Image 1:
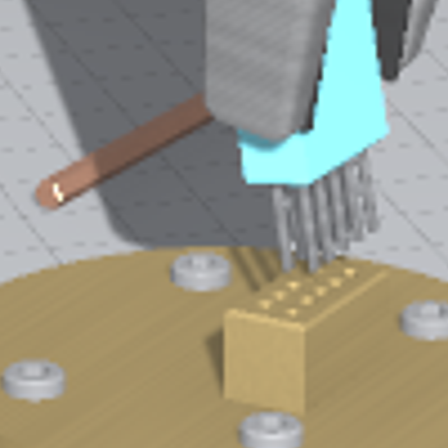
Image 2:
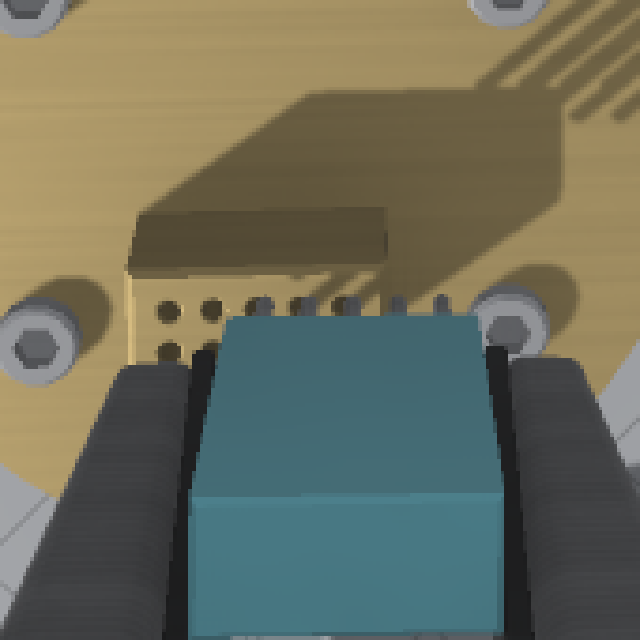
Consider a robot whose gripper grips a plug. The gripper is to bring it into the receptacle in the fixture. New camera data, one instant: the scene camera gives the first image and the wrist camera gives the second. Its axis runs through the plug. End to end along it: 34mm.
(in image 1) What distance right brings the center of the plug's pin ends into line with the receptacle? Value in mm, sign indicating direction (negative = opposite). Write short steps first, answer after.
Tip at (331, 249), receptacle at (308, 289)
Gap along the axis ≈ 1.5 mm
Pushed straight in, it lands at (330, 266)
Its miss has a component of 21.9 px right
Scale that way ≈ 12.01 px/mm
Offset = 21.9 / 12.01 = 1.8 mm
Final answer: -1.8
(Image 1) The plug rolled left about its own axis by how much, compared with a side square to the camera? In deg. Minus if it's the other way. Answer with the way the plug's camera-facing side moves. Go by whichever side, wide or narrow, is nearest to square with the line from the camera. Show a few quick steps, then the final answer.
Across its tip, its midline runs from (312, 249) to (349, 250)
Square to the camera, that would run from (310, 252) to (351, 246)
So it's rolled about 31° left
Final answer: 31
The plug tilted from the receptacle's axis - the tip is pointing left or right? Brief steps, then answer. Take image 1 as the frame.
Tip at (331, 249)
10 mm back along its center line: (314, 135)
If it were straight, that would be at (333, 137)
The difference has a component of 19.4 px left
At about 12.03 px/mm, that's 19.4 / 12.03 = 1.6 mm
Its tail end leans asin(1.6 / 10) = 9° that way, so its tip points right
Final answer: Right
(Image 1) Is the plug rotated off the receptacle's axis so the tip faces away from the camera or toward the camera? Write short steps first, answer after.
If it were straight, the plug would be seen about 69° from end-on
It's seen about 74° from end-on
Its tail end leans 74 - 69 = 5° away from the camera, so its tip points toward the camera
Final answer: Toward
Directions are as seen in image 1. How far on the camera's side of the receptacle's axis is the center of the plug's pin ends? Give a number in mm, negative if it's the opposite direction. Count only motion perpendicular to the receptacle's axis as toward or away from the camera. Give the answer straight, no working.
-5.4
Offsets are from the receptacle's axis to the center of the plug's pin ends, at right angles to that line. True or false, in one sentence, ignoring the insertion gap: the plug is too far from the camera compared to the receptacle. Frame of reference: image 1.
True, it is too far from the camera.
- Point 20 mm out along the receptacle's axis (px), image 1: (313, 61)
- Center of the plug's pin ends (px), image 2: (353, 326)
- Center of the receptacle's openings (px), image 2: (257, 329)
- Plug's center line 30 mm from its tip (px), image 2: (348, 531)
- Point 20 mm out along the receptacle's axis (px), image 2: (239, 524)
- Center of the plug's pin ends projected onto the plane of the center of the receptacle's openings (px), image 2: (353, 313)
